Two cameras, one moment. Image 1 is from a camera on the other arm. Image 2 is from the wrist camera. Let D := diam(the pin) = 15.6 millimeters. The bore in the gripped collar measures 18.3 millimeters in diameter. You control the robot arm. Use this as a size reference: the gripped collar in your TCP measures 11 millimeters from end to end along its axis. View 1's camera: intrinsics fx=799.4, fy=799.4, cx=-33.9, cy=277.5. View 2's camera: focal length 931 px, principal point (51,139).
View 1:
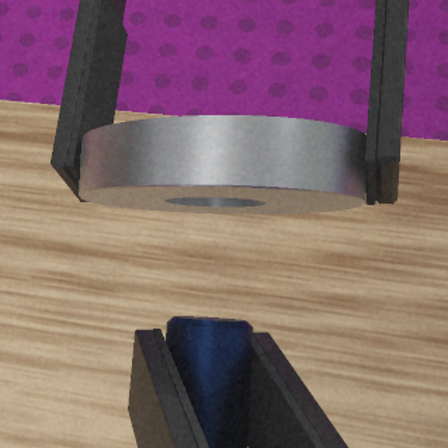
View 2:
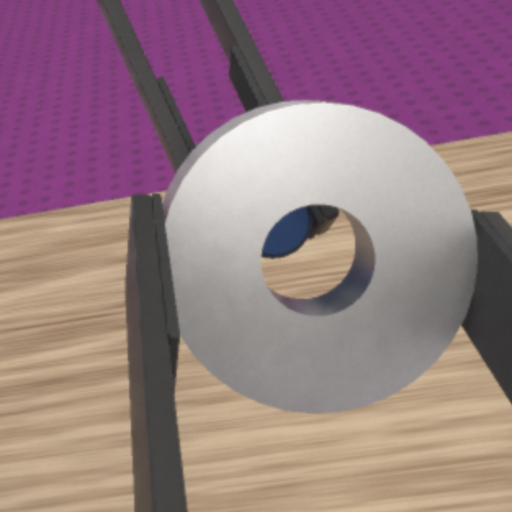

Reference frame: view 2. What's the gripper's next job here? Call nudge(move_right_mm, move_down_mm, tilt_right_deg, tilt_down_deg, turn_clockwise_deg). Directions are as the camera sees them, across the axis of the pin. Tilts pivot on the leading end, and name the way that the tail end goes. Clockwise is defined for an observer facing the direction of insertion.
nudge(-0.3, -0.9, 0, 0, 0)
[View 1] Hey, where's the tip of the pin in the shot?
(209,318)
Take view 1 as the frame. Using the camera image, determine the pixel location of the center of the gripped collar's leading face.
(214,202)
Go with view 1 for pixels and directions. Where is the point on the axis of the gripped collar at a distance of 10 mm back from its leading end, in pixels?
(217,149)
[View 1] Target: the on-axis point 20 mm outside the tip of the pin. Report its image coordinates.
(215,212)
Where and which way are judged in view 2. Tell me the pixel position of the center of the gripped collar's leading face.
(301,246)
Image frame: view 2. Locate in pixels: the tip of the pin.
(274,221)
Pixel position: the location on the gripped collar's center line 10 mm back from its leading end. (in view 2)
(315,258)
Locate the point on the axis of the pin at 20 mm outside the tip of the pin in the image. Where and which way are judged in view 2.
(297,239)
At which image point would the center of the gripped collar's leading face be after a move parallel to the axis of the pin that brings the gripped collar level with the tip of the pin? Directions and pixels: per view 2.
(276,225)
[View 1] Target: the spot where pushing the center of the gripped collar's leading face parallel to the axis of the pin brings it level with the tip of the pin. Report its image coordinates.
(208,318)
